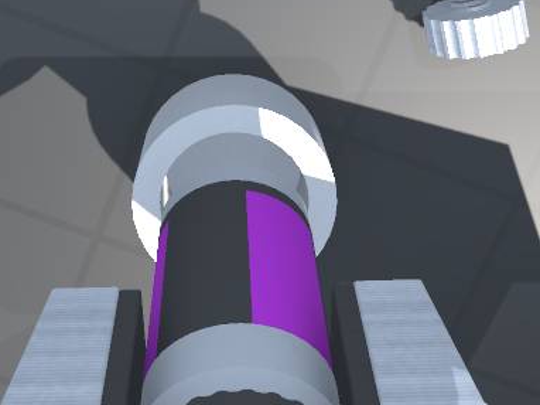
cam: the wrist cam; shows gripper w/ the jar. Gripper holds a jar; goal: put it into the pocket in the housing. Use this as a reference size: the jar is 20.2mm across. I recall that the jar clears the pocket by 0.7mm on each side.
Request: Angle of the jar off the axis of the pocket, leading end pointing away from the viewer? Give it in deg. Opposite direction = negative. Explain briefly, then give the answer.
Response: If it were straight, the jar would be seen about 27° from end-on
It's seen about 38° from end-on
Its tail end leans 38 - 27 = 11° away from the viewer, so its leading end points toward the viewer
Answer: -11
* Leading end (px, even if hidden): (234,218)
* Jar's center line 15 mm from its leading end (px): (236,298)
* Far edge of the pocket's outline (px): (236,270)
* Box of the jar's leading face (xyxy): [176, 168, 293, 265]
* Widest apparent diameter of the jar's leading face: 117 px
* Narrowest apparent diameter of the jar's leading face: 96 px
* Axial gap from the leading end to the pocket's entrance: 5.1 mm
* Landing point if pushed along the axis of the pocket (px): (234,201)
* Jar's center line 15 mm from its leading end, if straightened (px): (236,278)
